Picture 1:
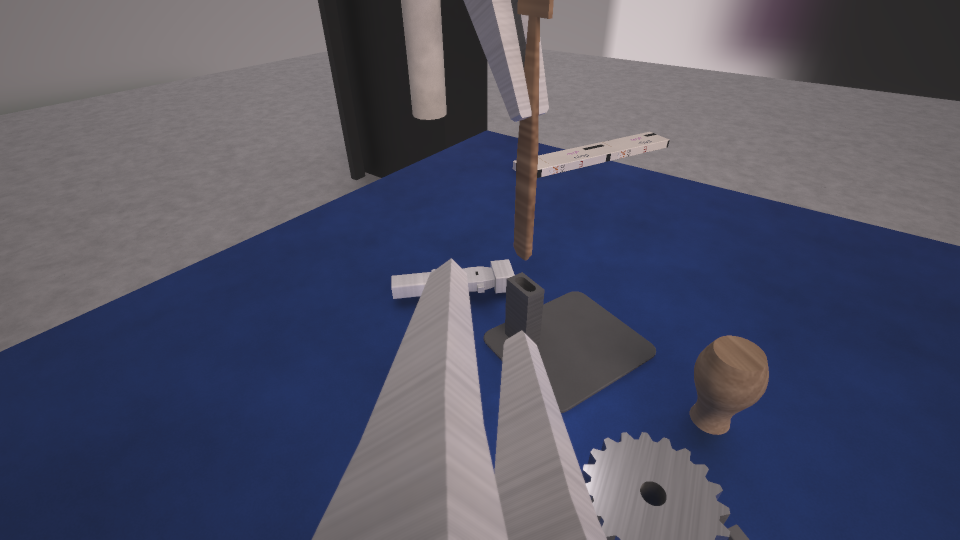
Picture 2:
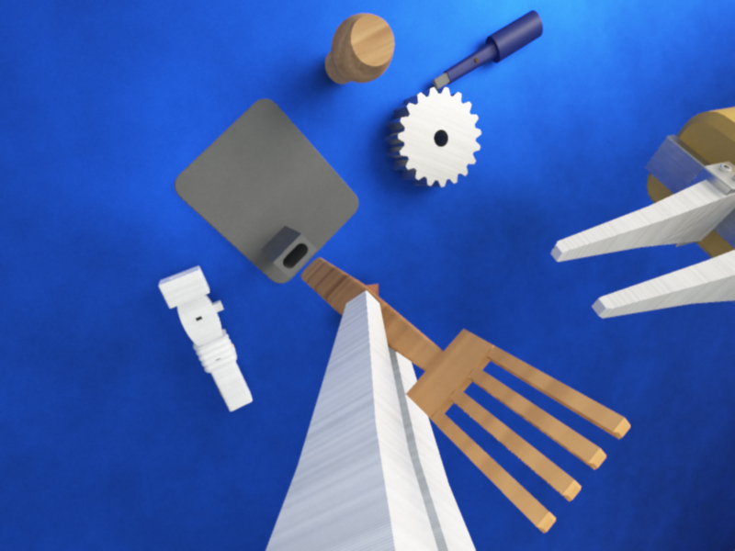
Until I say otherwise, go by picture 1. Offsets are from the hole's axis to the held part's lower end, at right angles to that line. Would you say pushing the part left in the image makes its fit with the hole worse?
Yes

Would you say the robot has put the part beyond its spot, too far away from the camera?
No
